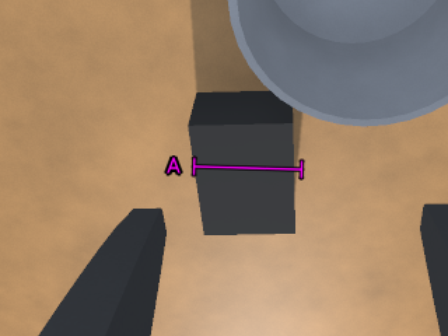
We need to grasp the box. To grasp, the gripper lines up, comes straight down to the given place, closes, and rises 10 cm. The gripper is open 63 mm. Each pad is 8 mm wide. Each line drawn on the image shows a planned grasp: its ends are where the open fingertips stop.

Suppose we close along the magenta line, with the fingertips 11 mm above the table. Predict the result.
It's held firmly, and lifts cleanly.
